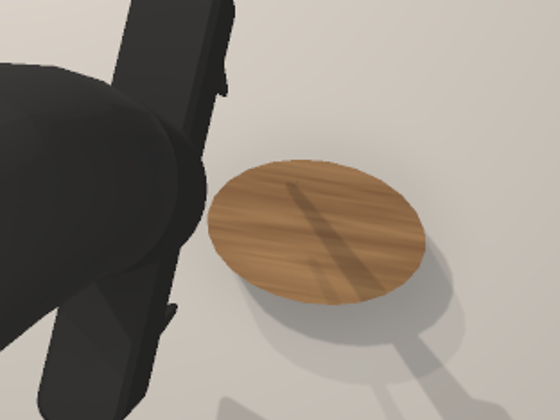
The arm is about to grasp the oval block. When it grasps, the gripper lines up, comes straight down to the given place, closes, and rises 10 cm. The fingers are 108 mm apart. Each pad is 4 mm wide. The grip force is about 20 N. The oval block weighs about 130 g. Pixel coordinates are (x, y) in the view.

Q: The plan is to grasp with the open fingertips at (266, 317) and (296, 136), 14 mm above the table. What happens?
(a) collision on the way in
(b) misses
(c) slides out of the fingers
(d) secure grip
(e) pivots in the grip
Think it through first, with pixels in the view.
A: Way in: clear.
The fingers overlap it by 13 mm from their tips.
Width at the pads: 77 mm
Once gripped, the pads press on it about 15° from head-on.
Weight: about 130 g
Center of mass: (316, 231), 21 mm horizontally from the middle of where it's gripped
The pads can hold that.
Answer: d
